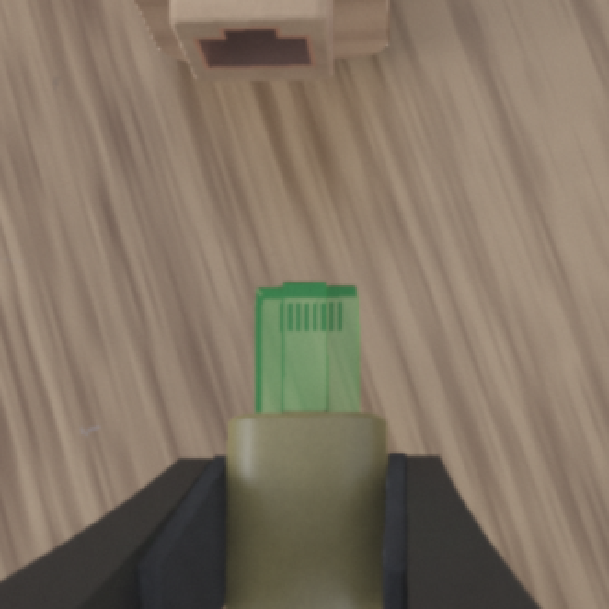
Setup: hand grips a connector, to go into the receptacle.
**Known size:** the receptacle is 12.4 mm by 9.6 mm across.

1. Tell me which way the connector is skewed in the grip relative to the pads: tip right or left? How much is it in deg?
0°

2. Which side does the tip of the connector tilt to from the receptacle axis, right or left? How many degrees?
0°

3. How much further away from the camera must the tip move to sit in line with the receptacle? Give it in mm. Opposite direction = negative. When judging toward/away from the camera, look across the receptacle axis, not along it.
-5.1

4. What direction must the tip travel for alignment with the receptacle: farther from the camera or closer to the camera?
closer
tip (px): (308, 292)
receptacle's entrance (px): (256, 52)
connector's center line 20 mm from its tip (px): (308, 462)
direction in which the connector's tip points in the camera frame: [-0.01, -0.98, 0.17]
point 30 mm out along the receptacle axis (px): (254, 303)

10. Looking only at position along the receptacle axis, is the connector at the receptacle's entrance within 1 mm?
no
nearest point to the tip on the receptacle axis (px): (254, 281)
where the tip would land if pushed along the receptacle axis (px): (308, 72)
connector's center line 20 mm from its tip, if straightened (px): (308, 462)
